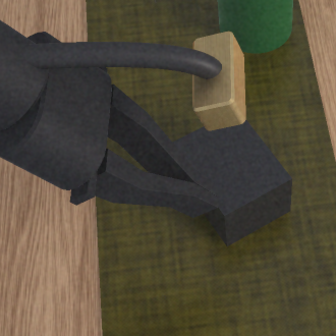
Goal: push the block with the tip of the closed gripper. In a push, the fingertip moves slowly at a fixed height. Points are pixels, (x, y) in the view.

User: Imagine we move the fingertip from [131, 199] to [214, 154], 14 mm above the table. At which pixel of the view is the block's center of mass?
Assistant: [232, 177]

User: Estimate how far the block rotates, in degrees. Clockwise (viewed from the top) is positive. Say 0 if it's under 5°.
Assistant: 40
